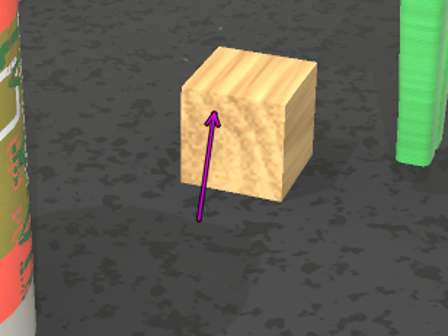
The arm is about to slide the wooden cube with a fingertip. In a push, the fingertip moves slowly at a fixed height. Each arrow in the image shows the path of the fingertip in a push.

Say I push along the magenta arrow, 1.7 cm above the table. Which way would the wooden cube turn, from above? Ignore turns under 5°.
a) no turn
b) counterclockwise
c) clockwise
c
